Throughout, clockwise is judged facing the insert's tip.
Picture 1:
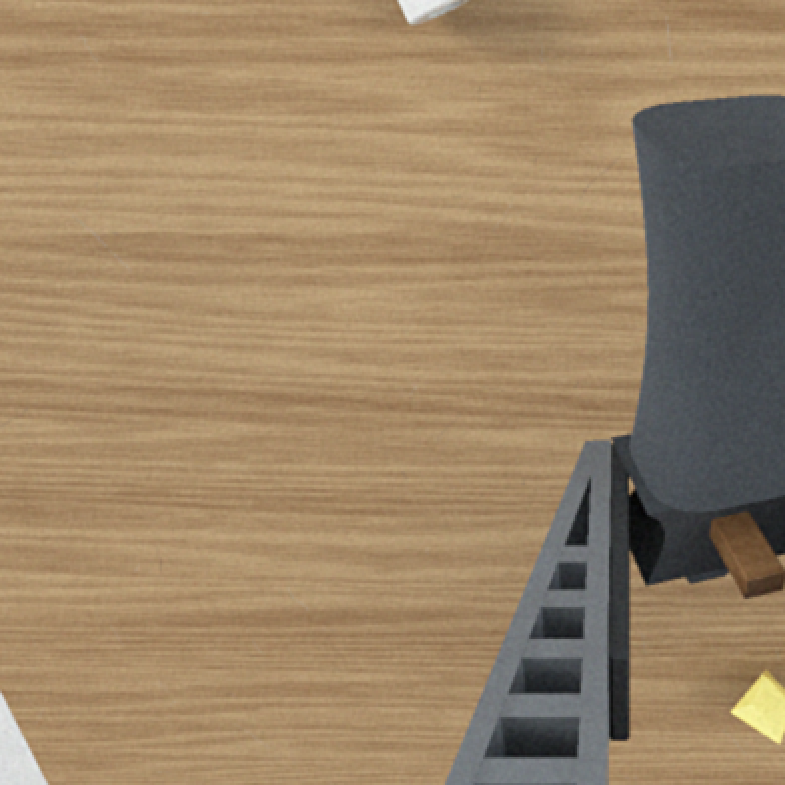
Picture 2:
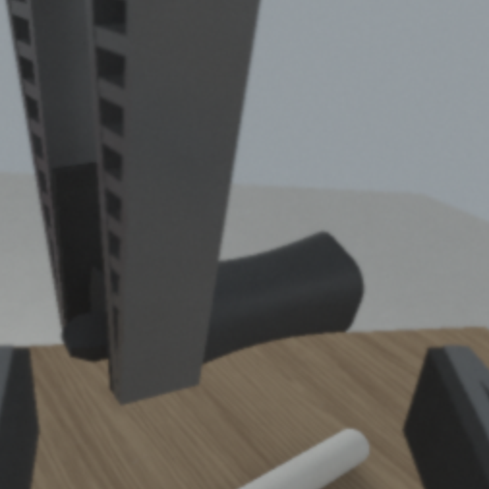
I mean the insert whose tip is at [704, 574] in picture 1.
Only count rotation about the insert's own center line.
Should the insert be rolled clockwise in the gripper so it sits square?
no
